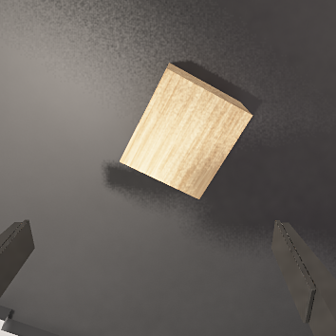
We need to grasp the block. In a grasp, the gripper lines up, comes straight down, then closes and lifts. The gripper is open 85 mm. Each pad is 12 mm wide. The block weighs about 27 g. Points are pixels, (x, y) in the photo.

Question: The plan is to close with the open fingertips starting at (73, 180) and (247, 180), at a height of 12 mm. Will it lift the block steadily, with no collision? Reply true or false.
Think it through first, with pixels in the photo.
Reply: Way in: clear.
The fingers overlap it by 15 mm from their tips.
They meet a corner or a slope.
That's too steep for friction to hold.
Answer: false
